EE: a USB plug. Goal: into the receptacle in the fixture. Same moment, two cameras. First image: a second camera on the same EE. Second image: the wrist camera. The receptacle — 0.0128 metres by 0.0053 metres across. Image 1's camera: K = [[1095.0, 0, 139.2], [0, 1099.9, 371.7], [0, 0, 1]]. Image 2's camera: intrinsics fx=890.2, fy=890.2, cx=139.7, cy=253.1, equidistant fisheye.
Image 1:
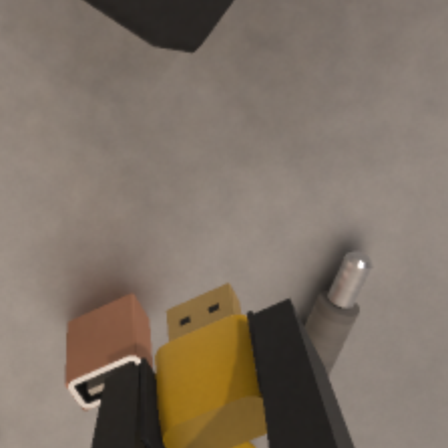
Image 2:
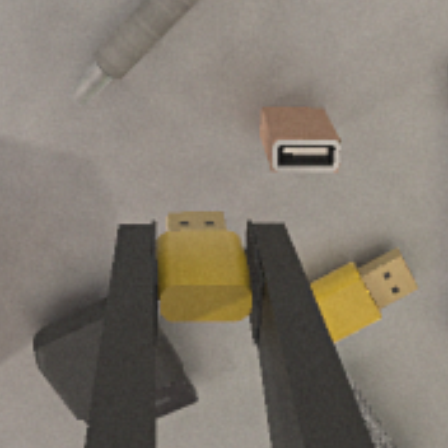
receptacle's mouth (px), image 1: (109, 382)
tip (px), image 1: (202, 305)
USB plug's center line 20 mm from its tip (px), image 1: (212, 377)
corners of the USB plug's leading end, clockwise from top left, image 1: (165, 309), (229, 281), (239, 301), (176, 328)
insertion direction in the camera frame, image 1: [-0.03, -0.61, 0.80]
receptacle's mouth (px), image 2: (306, 155)
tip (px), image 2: (195, 220)
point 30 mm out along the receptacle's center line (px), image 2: (332, 219)
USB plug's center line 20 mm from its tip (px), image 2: (201, 268)
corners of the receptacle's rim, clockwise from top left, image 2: (278, 144), (335, 145), (333, 167), (276, 166)
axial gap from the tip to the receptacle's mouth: 7 mm
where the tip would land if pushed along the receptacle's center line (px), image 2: (193, 205)
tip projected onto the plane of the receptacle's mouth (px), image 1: (199, 282)
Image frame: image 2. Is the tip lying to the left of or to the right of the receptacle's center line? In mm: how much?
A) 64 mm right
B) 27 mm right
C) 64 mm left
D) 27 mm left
D
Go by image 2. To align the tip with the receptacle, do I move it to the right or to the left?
right
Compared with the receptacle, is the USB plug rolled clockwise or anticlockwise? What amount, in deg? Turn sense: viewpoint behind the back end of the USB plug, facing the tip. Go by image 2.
0 degrees
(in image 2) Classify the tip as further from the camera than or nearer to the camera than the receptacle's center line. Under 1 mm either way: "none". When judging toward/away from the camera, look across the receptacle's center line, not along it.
further
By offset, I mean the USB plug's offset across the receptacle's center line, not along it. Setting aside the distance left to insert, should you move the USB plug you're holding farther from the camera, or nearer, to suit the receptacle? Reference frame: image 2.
Nearer
